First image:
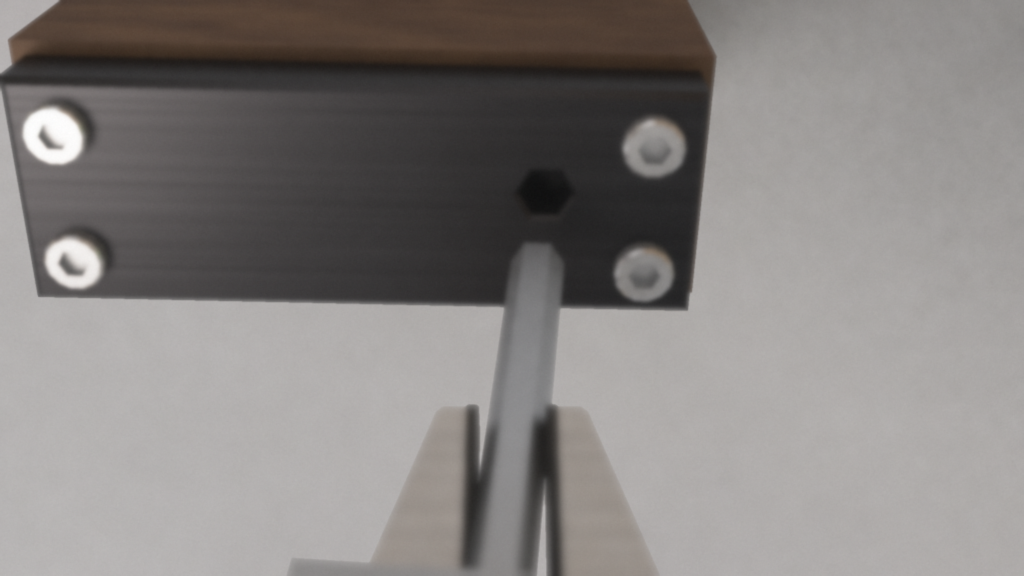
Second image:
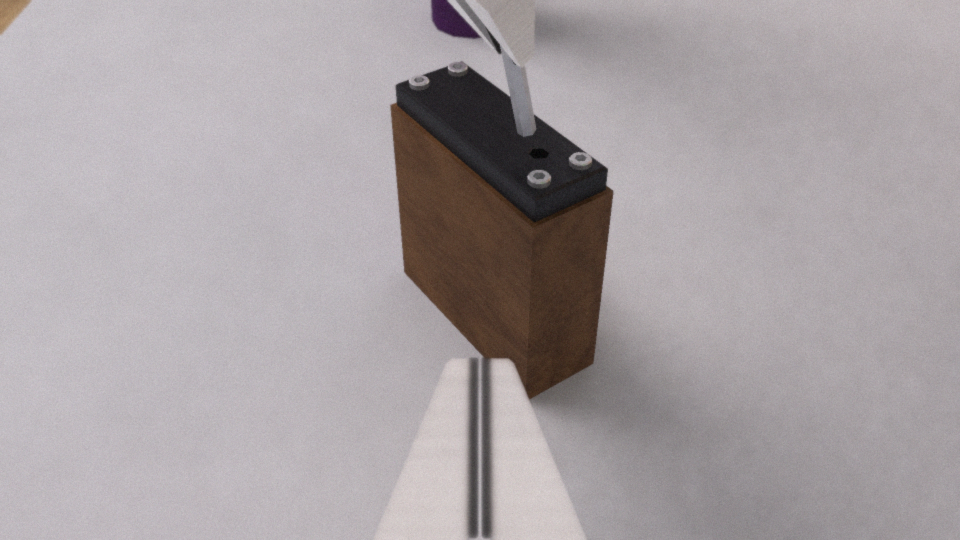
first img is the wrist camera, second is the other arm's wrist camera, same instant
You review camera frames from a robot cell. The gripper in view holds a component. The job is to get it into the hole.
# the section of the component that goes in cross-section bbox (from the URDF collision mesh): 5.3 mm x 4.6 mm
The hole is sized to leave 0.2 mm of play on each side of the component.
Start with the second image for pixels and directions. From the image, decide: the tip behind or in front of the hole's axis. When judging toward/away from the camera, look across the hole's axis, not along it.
In front
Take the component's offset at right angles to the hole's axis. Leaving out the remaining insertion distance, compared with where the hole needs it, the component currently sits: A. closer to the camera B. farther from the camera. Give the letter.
A
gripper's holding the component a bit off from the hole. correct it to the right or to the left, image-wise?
to the right
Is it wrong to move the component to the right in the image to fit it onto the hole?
No
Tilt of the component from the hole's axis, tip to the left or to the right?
Right
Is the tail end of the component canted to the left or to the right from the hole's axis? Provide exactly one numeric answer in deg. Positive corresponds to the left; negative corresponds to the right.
10.5
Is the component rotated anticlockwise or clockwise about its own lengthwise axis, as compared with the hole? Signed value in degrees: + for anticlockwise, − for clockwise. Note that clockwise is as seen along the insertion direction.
1.4
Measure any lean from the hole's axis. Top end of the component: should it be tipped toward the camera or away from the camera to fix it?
away
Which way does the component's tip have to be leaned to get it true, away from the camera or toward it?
Toward
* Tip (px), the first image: (537, 260)
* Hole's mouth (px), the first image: (545, 195)
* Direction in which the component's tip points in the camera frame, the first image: [0.09, -0.60, 0.80]
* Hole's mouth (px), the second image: (539, 152)
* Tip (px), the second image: (527, 132)
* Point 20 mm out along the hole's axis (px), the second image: (541, 90)
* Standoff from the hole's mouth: 7.8 mm
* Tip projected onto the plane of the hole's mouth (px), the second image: (526, 155)
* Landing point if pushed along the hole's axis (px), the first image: (536, 228)
